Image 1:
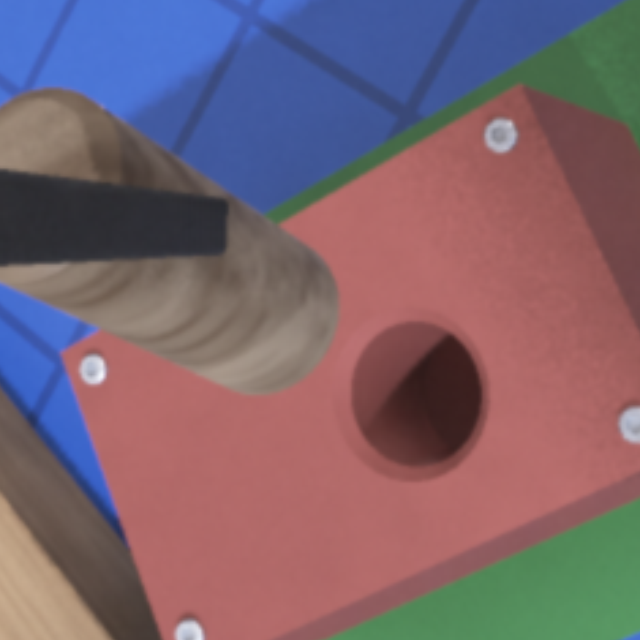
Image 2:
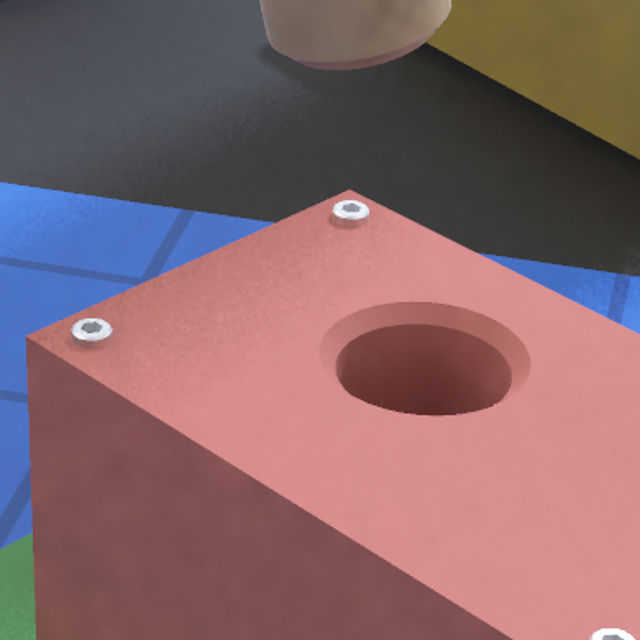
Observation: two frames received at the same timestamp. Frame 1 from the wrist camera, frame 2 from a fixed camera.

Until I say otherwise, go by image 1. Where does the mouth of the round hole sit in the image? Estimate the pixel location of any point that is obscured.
(408, 393)
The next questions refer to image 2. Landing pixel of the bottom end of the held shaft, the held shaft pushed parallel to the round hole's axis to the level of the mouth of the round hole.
(343, 362)
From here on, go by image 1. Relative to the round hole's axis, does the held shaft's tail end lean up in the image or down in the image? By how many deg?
13° up
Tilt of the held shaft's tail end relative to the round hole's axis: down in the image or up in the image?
up
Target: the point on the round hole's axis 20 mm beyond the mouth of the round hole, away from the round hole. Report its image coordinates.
(343, 396)
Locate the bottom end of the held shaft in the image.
(271, 318)
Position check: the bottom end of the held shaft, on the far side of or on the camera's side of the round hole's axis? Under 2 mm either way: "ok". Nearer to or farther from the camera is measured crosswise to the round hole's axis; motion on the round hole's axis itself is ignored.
ok
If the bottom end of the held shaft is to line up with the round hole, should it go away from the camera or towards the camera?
away
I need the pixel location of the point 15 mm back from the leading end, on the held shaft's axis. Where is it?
(214, 286)
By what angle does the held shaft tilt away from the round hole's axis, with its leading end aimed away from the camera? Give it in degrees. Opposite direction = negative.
4
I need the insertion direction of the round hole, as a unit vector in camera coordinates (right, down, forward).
[0.51, 0.10, 0.85]
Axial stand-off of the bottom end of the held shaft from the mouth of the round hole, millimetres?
42 mm
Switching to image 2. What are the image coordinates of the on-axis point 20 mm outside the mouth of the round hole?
(437, 206)
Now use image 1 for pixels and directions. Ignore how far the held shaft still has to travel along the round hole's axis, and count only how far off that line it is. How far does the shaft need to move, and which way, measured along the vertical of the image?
10 mm toward the bottom
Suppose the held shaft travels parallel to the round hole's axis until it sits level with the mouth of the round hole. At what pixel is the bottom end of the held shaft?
(417, 325)
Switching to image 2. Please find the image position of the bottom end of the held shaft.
(362, 34)
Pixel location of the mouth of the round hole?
(424, 356)
